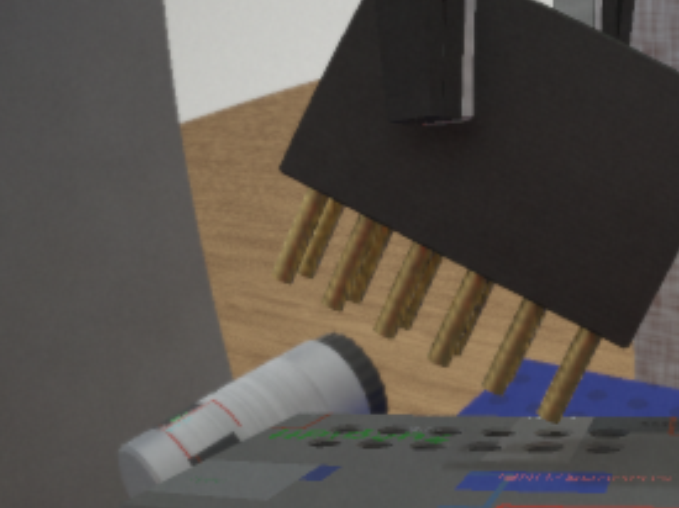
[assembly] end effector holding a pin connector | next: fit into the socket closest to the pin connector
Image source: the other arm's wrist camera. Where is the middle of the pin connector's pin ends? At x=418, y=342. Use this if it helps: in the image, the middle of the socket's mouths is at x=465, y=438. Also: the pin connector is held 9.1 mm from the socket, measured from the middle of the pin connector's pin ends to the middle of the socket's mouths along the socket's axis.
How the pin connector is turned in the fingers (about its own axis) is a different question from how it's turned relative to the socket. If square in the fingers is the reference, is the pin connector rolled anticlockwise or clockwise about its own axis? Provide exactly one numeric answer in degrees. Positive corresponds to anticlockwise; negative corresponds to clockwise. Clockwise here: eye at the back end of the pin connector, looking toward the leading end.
+29
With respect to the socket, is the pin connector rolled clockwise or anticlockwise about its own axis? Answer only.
Anticlockwise
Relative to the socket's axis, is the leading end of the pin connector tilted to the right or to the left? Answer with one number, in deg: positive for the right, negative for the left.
-27
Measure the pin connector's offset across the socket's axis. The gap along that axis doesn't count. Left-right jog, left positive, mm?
-3.7 mm
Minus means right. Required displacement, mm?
-3.7 mm
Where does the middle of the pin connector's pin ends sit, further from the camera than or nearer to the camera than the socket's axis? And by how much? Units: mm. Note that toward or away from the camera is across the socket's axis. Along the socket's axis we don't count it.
2.2 mm nearer
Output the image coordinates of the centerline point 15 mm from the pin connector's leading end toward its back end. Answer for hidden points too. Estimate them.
x=495, y=181
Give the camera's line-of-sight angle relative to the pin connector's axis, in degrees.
75
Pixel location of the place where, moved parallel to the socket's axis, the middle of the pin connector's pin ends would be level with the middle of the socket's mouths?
x=424, y=446
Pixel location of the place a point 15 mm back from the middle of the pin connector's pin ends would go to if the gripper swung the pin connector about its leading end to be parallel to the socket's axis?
x=413, y=164
